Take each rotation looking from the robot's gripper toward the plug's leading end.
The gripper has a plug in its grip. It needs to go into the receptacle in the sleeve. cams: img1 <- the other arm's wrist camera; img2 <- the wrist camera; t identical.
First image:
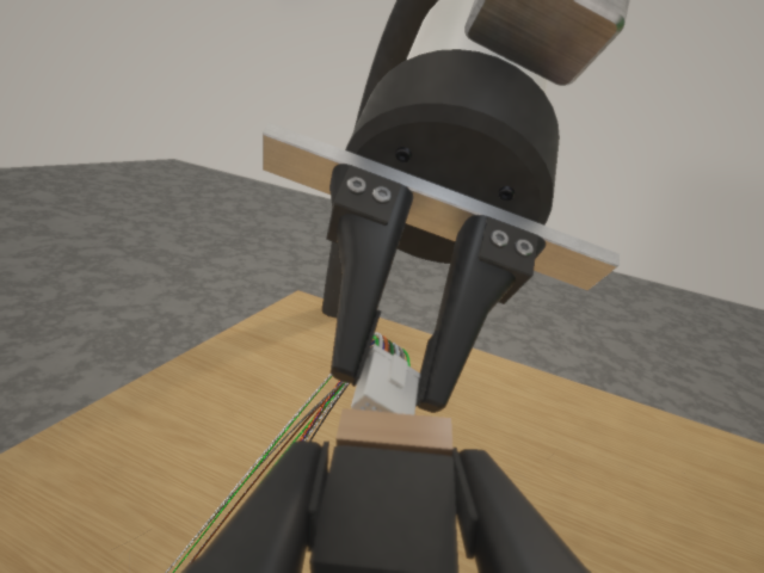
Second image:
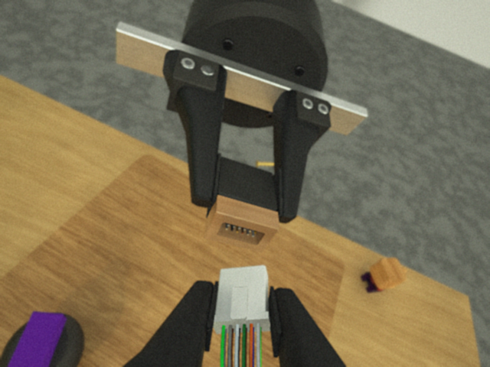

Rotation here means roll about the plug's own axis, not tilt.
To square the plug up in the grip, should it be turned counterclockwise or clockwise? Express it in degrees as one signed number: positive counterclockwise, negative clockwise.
-17
